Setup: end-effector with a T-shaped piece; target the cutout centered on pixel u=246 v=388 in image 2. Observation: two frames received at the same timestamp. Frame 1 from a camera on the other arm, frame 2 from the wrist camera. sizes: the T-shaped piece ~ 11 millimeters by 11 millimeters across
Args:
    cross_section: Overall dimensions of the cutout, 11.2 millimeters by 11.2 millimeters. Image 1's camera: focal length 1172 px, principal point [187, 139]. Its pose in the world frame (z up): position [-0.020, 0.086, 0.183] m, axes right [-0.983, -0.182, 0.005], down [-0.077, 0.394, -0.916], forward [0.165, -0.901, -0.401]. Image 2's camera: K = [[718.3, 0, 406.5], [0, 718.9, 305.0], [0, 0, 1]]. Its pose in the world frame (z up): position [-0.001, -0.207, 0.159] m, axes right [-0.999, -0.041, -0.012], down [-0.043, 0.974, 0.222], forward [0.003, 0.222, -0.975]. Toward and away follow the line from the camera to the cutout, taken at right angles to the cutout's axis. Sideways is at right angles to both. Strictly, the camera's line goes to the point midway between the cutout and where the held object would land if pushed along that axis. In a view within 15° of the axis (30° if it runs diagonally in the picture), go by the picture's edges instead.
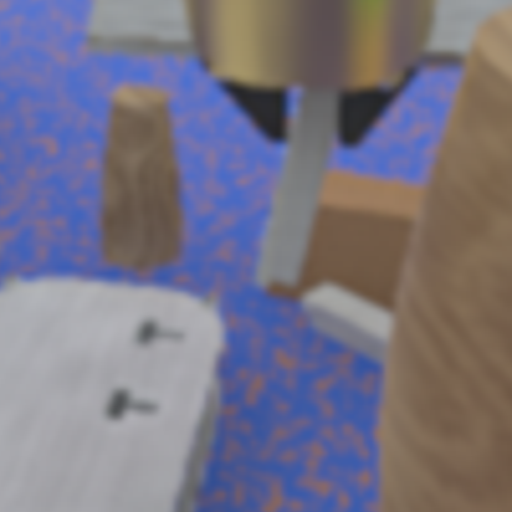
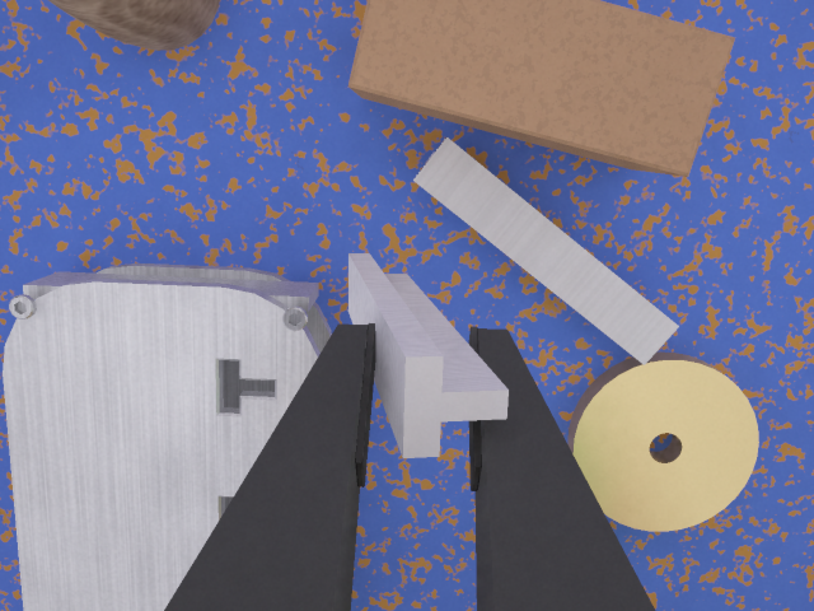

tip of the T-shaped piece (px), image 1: [275, 277]
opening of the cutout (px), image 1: [160, 332]
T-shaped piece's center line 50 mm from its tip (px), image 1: [319, 106]
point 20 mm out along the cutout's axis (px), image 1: [159, 261]
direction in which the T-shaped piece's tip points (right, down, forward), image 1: [-0.18, 0.88, 0.43]
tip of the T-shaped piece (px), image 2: [377, 282]
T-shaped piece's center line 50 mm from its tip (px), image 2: [430, 365]
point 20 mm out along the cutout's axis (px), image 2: [219, 427]
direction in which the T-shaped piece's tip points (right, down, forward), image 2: [-0.17, -0.23, 0.96]
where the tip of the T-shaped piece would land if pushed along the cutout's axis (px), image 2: [378, 277]
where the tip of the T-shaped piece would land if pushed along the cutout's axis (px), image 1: [275, 293]

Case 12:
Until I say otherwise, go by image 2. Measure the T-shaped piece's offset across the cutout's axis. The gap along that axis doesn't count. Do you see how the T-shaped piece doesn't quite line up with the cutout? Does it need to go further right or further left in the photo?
It needs to go further left.

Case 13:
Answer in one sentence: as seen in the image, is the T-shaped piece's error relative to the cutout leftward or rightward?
Its error is rightward.

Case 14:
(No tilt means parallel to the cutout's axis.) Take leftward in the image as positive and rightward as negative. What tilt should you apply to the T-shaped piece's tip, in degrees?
-9°

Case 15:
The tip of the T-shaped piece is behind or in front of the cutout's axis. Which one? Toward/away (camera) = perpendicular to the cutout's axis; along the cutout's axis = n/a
in front

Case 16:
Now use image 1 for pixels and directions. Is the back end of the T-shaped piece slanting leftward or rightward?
It slants rightward.

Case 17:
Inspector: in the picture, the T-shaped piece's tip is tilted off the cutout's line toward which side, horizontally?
Left
